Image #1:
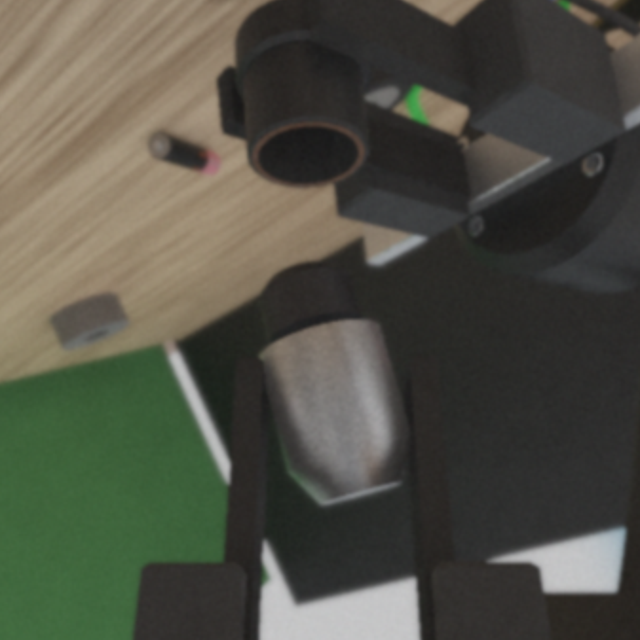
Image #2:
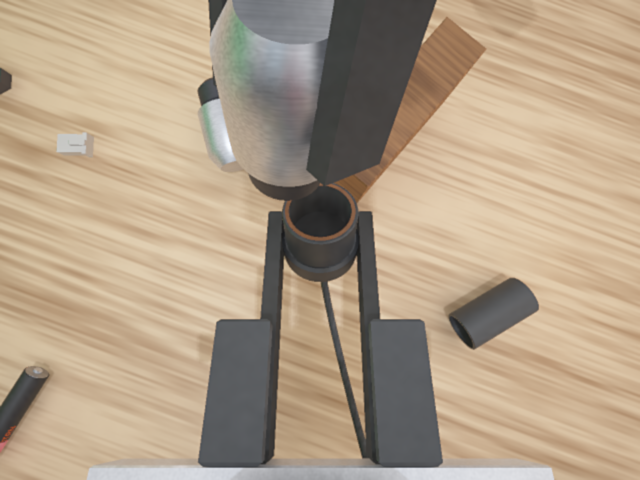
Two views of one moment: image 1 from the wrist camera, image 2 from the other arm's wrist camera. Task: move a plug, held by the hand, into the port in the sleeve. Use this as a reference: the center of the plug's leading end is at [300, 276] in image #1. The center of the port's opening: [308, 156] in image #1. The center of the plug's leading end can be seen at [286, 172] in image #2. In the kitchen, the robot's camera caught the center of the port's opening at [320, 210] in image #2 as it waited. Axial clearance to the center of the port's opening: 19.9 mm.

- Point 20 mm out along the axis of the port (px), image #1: [314, 257]
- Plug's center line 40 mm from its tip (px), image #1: [357, 480]
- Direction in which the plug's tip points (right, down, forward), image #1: [-0.26, -0.95, 0.20]
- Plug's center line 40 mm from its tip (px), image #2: [290, 18]
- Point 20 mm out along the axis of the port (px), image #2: [319, 163]
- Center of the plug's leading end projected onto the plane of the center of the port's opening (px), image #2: [292, 218]
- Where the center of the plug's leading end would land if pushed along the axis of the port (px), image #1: [295, 181]
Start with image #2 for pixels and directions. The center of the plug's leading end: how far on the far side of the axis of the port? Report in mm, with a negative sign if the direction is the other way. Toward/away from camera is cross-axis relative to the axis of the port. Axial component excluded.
-2.1
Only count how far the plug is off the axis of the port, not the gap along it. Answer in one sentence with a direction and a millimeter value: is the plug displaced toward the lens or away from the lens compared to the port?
It is displaced 2.1 mm toward the lens.
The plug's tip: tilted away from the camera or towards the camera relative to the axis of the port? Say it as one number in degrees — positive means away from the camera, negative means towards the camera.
10
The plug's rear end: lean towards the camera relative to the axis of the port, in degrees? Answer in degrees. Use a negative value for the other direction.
10
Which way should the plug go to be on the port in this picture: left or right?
right
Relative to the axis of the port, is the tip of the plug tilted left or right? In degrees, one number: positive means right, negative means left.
-6
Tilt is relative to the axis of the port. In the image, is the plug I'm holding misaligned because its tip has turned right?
No
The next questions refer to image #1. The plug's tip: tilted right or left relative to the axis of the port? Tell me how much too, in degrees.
Left, 12 degrees
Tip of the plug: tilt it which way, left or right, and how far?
12° to the right
